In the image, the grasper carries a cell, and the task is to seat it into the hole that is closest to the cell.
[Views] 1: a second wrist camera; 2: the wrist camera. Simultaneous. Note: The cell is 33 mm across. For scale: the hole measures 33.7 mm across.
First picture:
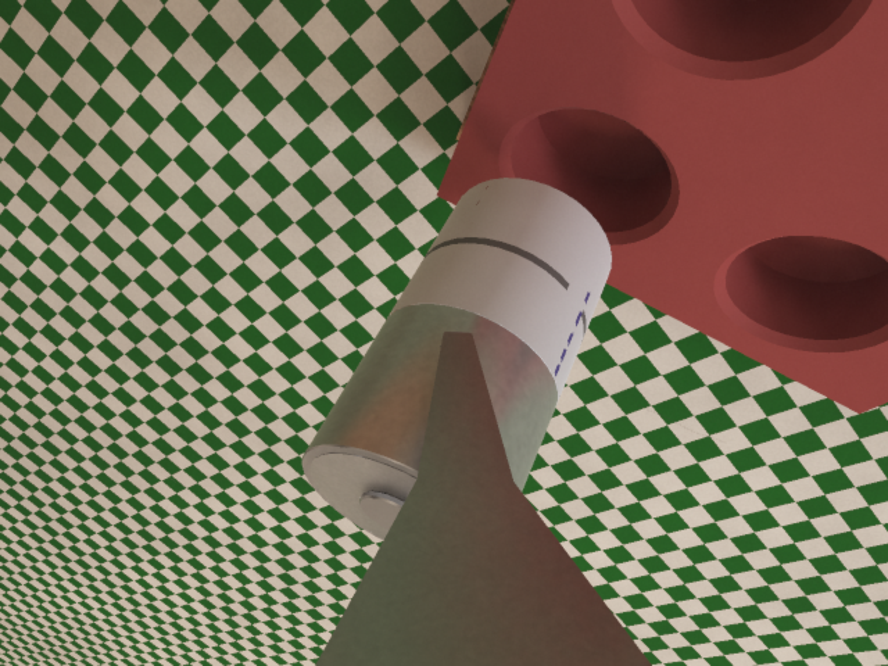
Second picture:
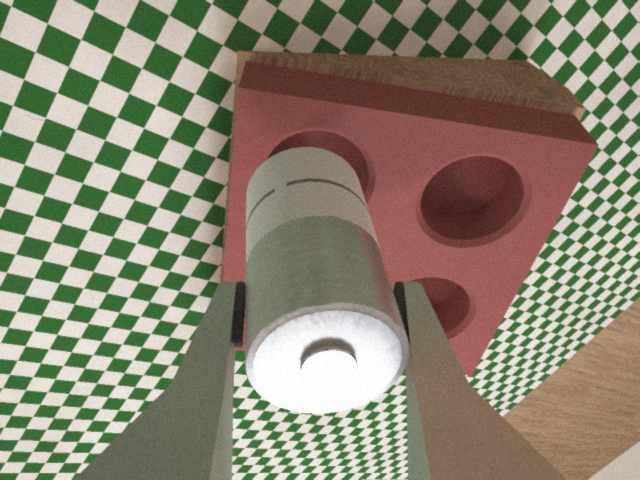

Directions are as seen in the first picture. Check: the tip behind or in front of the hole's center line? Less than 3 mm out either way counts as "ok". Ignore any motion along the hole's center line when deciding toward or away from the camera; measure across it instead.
behind
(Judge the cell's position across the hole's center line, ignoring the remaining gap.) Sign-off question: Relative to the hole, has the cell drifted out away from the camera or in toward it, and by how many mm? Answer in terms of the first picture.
Out away from the camera, 3.6 mm
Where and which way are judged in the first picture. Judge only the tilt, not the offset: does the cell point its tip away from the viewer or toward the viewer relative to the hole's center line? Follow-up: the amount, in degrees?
6° away
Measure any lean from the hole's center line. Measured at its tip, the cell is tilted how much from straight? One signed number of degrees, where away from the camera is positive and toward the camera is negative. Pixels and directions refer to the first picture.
+6°
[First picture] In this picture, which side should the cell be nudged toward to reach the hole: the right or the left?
It should be nudged toward the right.
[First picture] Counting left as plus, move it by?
-5.1 mm
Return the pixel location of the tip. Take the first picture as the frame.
(530, 244)
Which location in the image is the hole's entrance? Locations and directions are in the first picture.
(585, 182)
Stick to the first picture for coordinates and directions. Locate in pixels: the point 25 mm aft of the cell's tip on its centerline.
(483, 337)
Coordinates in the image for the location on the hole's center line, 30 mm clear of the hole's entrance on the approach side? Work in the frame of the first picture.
(536, 295)
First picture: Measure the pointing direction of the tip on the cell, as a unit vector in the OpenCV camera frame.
[0.40, -0.73, 0.55]
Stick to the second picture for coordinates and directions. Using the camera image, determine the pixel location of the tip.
(304, 197)
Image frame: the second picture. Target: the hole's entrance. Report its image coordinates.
(316, 181)
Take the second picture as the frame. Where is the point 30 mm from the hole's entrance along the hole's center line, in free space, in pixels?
(315, 240)
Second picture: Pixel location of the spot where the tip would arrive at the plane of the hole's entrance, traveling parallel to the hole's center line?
(305, 166)
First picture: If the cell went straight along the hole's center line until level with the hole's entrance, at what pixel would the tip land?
(557, 183)
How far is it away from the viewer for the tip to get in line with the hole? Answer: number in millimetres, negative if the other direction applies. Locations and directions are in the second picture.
5.2
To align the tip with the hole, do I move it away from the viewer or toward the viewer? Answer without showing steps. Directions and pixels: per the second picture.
away
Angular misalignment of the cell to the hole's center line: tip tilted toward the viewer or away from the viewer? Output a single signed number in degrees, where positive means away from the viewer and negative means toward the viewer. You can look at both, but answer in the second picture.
2
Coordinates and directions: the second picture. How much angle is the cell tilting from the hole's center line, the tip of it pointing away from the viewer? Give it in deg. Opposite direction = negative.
2
